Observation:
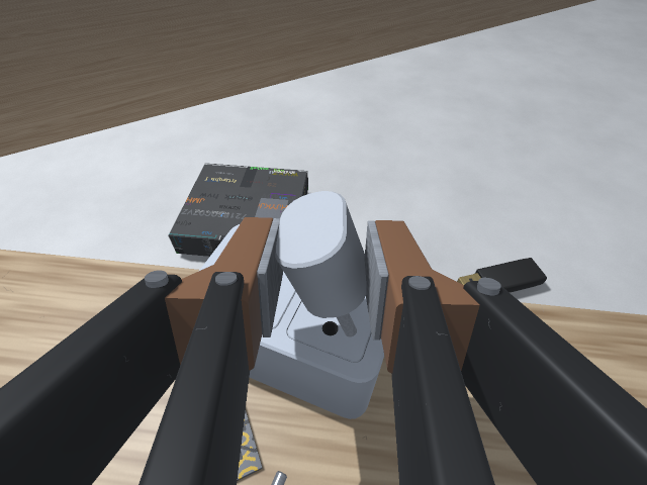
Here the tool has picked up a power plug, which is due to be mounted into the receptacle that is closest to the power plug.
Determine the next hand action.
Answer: Swing the power plug's upper end 20° right and 3° toward the camera, pivoting on its tip. Roll it 21° clockwise, as seen from its upper end. Shift the power plug 4.5 mm left and 5.9 mm away from the camera. Then guide it straight in.
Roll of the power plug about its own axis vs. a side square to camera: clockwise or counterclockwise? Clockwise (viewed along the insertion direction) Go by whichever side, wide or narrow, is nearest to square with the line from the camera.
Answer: clockwise
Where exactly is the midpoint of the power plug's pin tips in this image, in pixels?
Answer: [350, 309]
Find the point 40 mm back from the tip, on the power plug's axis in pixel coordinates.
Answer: [313, 232]
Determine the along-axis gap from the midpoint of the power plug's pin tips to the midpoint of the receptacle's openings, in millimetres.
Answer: 10.1 mm
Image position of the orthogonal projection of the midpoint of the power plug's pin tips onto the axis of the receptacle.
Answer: [339, 294]
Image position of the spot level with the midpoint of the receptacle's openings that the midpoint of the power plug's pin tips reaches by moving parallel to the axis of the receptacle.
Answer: [348, 322]
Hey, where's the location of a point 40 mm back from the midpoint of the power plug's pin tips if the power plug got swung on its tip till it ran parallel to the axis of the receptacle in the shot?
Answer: [360, 237]
